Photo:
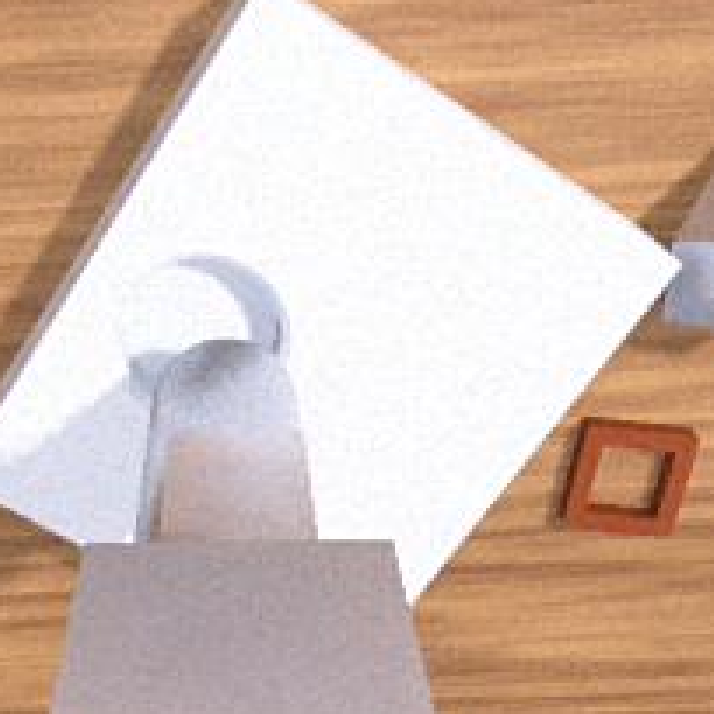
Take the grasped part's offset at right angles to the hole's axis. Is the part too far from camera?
Yes
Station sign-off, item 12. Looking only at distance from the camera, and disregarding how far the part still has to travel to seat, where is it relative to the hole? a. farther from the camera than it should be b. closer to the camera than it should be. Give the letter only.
a
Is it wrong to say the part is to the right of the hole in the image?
No
